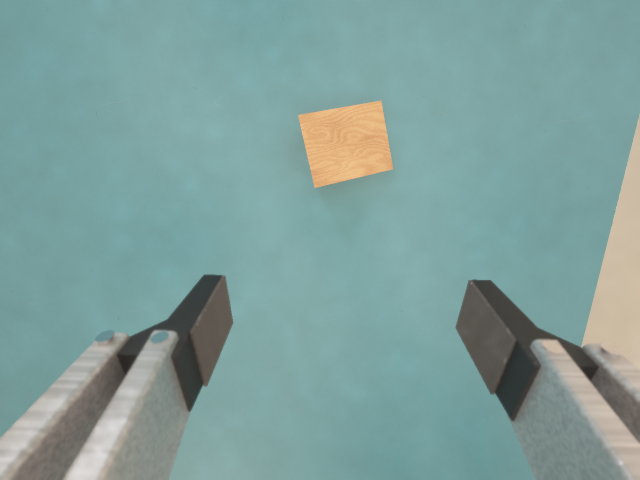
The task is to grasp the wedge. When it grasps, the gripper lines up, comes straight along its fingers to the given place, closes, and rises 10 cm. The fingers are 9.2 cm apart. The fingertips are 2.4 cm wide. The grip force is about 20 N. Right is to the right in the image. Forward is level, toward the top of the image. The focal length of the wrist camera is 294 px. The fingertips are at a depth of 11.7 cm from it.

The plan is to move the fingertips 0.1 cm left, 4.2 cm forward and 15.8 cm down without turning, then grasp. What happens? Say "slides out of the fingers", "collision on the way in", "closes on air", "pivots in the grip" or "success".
slides out of the fingers

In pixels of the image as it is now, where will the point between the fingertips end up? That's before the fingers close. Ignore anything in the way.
(333, 185)
